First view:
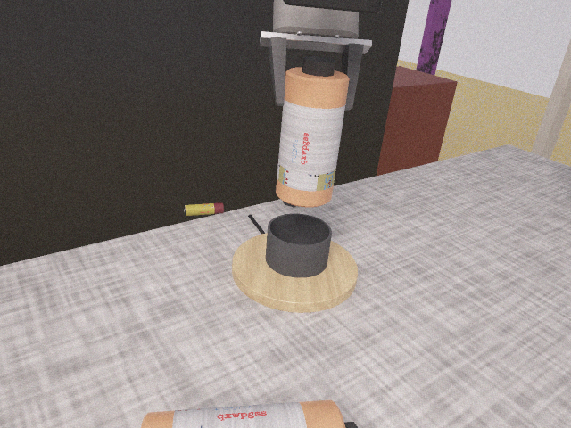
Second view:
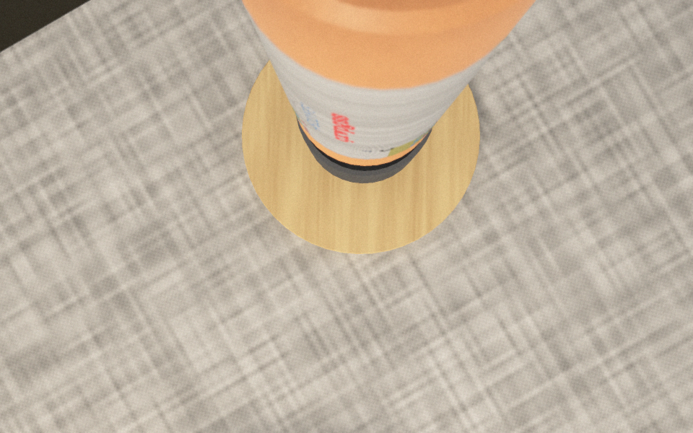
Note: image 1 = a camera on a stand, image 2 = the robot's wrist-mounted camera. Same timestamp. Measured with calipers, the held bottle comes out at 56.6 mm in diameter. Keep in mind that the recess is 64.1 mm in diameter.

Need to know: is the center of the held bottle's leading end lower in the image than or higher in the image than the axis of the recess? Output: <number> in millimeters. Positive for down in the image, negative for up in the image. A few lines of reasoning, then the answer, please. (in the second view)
Bottom at (365, 94), recess at (365, 105)
Gap along the axis ≈ 43.5 mm
Pushed straight in, it lands at (363, 120)
Its miss has a component of 15.0 px down in the image
Scale that way ≈ 2.04 px/mm
Offset = 15.0 / 2.04 = 7.4 mm
Answer: +7.4

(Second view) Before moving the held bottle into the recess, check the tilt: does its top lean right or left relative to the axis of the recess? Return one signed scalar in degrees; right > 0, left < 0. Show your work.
Bottom at (365, 94)
50 mm back along its center line: (372, 41)
If it were straight, that would be at (371, 42)
The difference has a component of 1.5 px right
At about 3.57 px/mm, that's 1.5 / 3.57 = 0.4 mm
Its top leans asin(0.4 / 50) = 0° that way
Answer: 0
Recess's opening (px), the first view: (299, 228)
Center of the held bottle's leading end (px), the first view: (303, 195)
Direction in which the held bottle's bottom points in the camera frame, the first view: [-0.09, 0.88, 0.46]
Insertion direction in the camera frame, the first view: [-0.08, 0.88, 0.47]
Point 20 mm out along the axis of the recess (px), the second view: (366, 93)
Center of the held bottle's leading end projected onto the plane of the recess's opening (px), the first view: (299, 232)

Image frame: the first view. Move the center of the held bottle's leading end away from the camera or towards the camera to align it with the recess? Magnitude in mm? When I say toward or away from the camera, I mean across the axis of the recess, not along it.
Away, 7.5 mm
